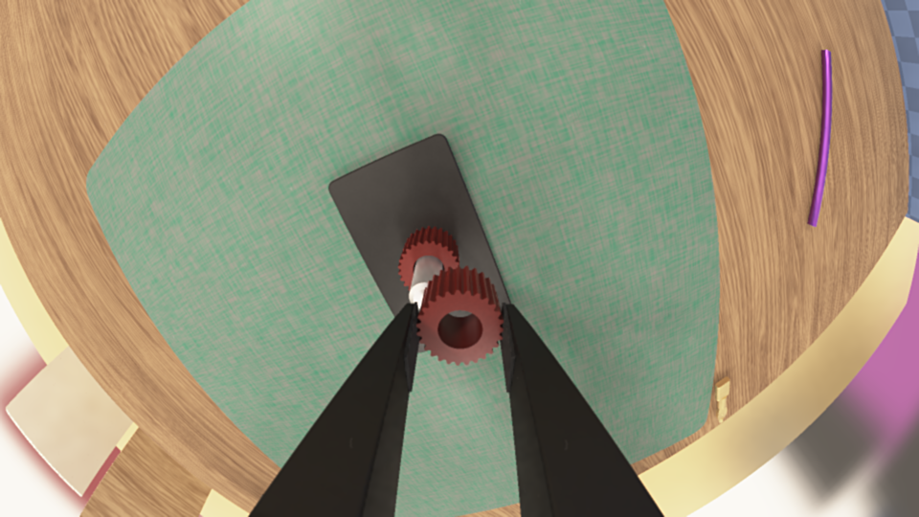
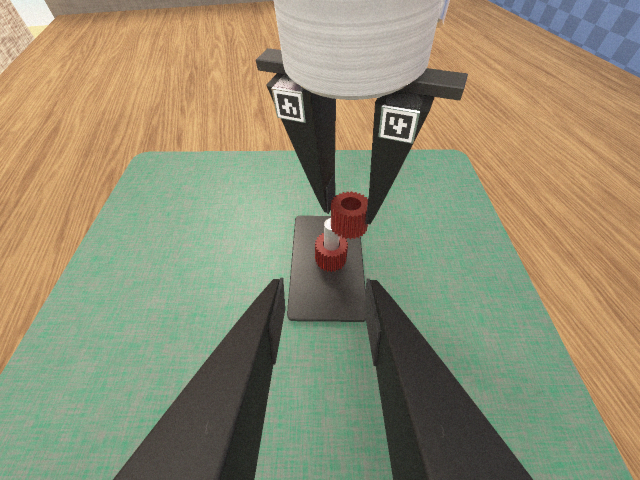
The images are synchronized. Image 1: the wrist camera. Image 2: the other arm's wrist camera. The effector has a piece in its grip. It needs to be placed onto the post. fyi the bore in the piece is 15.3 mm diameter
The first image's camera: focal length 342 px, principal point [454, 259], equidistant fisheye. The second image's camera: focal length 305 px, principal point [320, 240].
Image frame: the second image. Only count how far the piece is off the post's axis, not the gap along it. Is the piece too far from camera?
No

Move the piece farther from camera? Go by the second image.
Yes

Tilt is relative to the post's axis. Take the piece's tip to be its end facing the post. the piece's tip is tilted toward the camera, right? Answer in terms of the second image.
yes
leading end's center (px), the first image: [460, 300]
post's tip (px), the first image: [425, 299]
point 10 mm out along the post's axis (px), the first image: [423, 312]
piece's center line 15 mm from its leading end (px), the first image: [460, 318]
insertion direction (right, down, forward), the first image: [-0.01, -0.39, 0.92]
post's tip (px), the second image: [332, 222]
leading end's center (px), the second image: [348, 226]
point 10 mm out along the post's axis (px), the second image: [332, 213]
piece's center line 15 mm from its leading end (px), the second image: [350, 212]
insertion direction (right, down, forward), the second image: [0.00, 0.62, 0.78]
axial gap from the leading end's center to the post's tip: 1 mm
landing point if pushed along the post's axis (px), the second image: [348, 227]
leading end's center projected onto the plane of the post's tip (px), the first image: [460, 298]
